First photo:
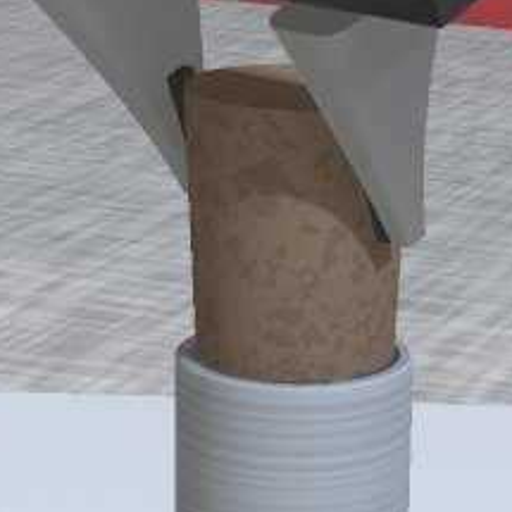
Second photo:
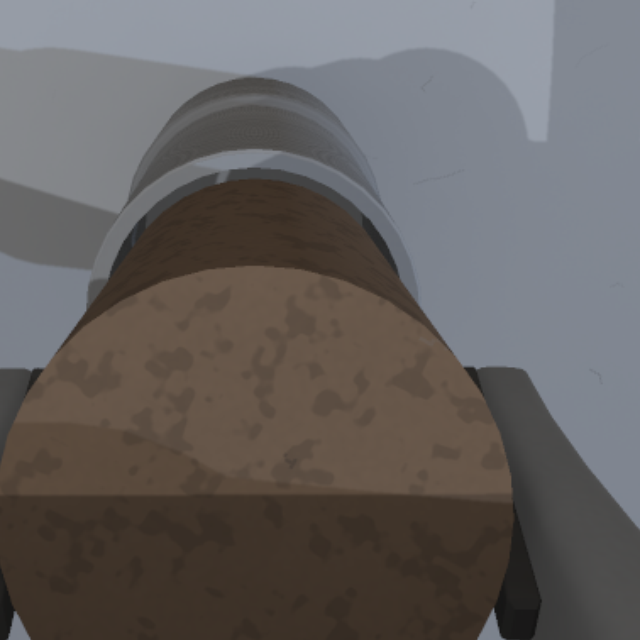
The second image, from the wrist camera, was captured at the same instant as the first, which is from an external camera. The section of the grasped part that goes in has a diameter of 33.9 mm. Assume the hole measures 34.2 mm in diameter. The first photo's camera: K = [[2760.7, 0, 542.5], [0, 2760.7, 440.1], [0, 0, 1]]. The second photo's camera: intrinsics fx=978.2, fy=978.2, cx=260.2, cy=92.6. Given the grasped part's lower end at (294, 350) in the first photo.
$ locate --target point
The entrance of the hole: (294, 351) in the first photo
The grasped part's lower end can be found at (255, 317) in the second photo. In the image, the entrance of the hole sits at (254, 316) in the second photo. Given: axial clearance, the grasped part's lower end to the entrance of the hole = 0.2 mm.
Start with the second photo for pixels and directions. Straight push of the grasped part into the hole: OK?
Yes. It's lined up and straight, so guide it straight in.
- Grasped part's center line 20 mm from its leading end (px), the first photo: (296, 230)
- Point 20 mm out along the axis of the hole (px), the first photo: (296, 231)
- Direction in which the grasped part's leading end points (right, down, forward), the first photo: [-0.04, 0.95, 0.32]
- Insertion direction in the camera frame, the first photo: [-0.04, 0.95, 0.32]
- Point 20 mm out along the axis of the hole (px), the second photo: (254, 385)
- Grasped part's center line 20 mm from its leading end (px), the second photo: (254, 387)
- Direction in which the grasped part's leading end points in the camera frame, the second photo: [0.00, -0.09, 1.00]
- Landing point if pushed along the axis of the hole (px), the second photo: (255, 317)
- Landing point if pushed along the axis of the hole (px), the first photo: (294, 351)
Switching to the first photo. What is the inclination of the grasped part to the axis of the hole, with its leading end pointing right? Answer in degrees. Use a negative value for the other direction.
0
